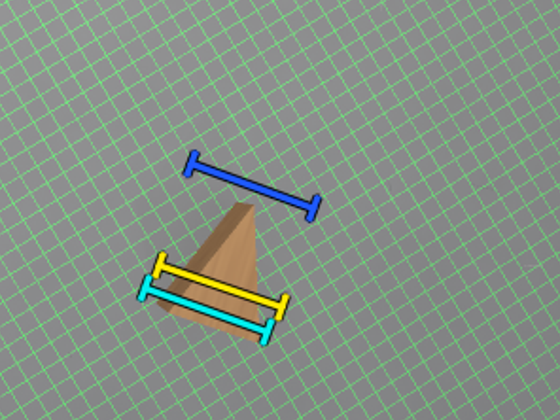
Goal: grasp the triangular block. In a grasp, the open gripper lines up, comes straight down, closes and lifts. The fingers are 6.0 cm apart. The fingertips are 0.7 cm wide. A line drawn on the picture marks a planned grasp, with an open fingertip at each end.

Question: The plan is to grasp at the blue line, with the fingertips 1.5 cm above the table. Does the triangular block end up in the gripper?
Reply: No.
